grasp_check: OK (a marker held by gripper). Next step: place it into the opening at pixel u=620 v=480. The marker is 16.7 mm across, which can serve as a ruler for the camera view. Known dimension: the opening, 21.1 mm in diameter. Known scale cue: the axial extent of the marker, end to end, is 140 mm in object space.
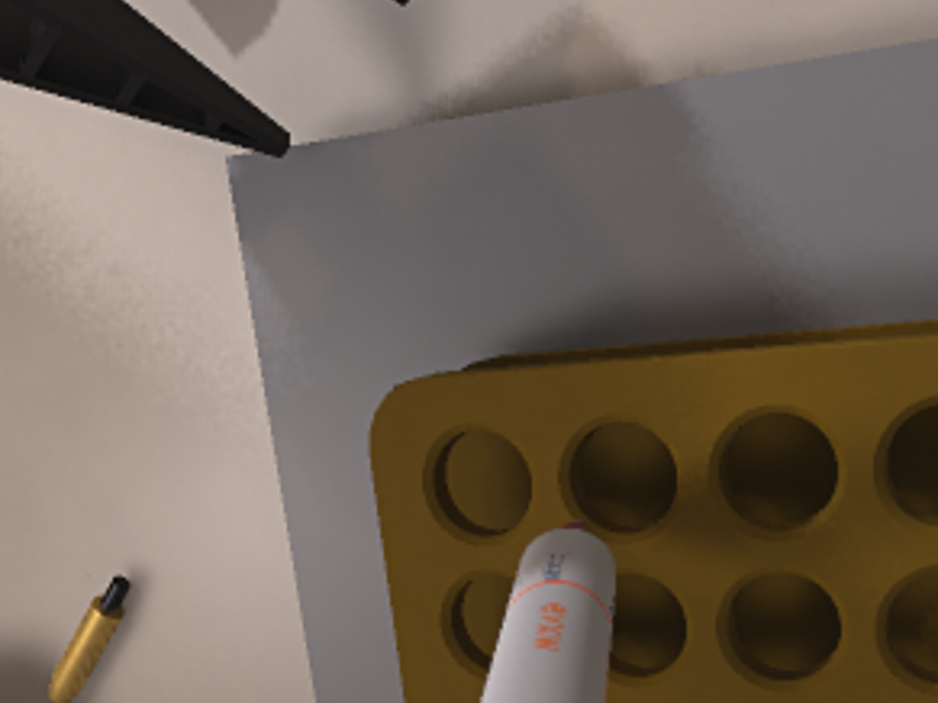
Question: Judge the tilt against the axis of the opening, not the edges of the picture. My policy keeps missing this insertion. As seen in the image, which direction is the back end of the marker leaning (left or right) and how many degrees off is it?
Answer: Right, 16 degrees

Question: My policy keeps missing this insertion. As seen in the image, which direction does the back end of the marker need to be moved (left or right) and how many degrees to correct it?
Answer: Left, 16 degrees

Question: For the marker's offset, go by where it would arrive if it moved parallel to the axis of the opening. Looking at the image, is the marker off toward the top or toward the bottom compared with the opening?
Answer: It's off toward the bottom of the image.

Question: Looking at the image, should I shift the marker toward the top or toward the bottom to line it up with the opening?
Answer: Shift it toward the top of the image.

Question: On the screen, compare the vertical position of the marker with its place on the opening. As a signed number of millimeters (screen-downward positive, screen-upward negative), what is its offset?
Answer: +9 mm

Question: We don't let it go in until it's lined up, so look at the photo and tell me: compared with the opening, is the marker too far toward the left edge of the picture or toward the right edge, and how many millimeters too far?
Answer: Toward the left edge, 8 mm

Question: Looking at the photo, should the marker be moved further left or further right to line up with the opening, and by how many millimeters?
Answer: Further right, 8 mm

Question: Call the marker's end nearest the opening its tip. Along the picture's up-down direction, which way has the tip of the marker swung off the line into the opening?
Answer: Upward

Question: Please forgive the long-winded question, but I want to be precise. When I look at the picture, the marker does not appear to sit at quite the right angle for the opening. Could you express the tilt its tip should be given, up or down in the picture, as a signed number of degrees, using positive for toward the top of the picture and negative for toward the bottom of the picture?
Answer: -5°

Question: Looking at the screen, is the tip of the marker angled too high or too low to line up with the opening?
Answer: Too high
